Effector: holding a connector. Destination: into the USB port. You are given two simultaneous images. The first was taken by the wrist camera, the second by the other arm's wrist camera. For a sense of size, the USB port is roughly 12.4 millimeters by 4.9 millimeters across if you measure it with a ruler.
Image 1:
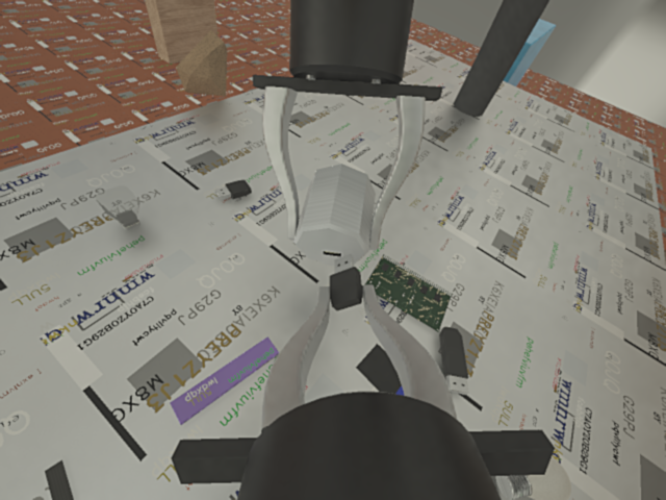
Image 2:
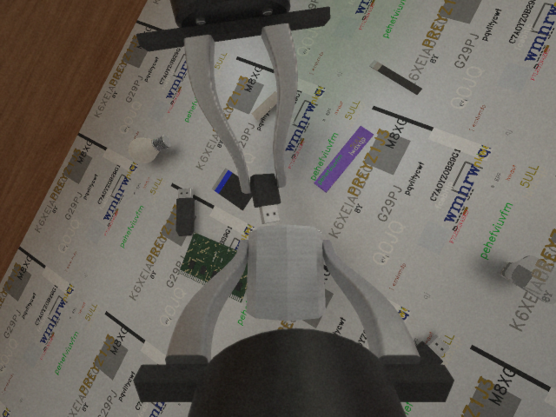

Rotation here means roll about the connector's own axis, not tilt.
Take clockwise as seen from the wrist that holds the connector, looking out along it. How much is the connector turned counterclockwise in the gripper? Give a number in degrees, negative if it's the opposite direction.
28

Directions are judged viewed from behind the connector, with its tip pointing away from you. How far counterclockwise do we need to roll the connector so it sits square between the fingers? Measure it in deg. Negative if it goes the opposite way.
-28

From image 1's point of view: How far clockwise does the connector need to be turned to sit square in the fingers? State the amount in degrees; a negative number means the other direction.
28

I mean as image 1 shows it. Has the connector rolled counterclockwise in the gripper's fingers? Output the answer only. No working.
yes
